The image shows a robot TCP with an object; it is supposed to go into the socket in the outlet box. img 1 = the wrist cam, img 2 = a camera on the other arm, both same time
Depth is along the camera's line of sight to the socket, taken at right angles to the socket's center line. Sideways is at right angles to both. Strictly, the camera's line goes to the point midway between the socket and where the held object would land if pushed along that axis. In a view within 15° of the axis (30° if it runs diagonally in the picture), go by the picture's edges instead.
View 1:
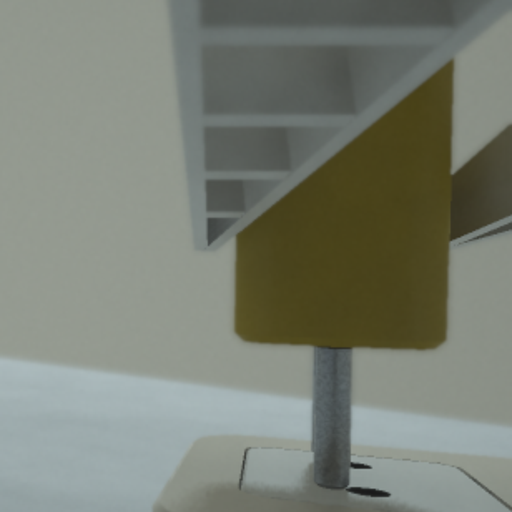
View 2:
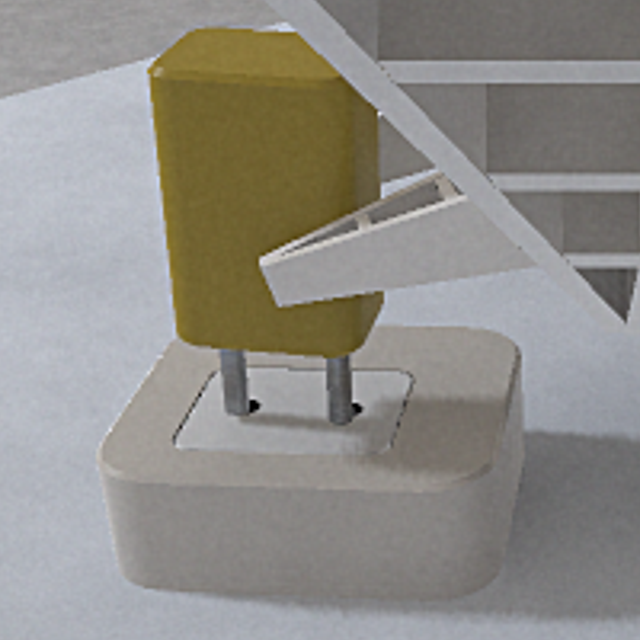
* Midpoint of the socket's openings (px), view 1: [359, 477]
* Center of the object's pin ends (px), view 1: [328, 469]
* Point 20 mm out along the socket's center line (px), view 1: [363, 336]
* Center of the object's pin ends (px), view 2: [289, 416]
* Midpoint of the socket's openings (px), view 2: [297, 408]
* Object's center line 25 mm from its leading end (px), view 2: [280, 289]
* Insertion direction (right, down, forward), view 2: [0.02, 0.87, 0.50]
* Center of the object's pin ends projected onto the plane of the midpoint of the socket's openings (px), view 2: [289, 419]
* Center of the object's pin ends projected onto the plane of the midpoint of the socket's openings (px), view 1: [328, 473]
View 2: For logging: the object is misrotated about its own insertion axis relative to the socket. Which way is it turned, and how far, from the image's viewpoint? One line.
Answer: clockwise 1.9 degrees
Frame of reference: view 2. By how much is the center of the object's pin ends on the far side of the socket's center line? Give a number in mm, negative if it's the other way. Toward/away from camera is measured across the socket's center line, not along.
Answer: -3.7
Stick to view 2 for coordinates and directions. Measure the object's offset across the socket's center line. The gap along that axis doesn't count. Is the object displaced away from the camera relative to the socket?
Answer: No
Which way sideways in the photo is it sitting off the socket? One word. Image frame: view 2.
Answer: left
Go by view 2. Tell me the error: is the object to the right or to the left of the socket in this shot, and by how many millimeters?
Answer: To the left, 1.6 millimeters
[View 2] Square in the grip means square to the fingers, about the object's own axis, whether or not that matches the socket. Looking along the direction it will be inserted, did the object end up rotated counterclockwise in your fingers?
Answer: No
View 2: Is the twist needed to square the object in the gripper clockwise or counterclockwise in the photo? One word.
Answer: counterclockwise
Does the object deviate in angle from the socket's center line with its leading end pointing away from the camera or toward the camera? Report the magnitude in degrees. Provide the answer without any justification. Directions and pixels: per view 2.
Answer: 1.2 degrees away
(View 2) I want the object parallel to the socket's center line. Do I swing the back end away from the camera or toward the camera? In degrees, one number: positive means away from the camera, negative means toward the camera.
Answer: +1.2
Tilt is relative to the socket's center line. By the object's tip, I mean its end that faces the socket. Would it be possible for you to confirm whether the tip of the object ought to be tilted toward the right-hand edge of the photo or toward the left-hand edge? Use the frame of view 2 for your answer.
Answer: It ought to be tilted toward the right-hand edge.
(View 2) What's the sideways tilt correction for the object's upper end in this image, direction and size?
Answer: Left, 2.6°
